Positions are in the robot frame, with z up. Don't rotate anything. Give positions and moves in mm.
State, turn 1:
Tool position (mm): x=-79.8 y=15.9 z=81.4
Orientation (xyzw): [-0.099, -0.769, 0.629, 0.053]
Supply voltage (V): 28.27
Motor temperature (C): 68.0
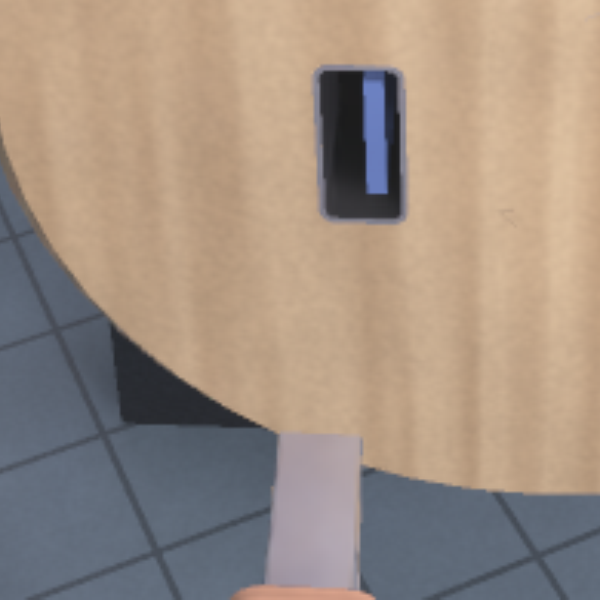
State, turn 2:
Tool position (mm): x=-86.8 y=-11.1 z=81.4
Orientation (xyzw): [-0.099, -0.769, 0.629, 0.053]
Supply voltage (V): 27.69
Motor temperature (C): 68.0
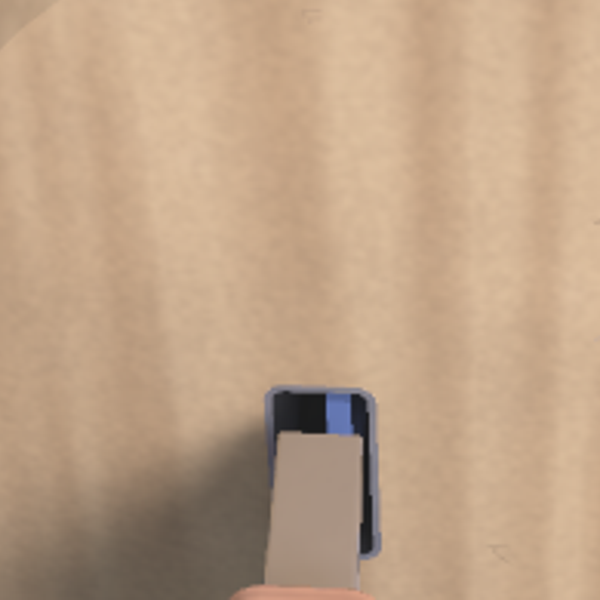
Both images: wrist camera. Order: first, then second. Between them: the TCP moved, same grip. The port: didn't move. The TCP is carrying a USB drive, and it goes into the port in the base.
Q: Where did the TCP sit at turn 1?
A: x=-79.8 y=15.9 z=81.4
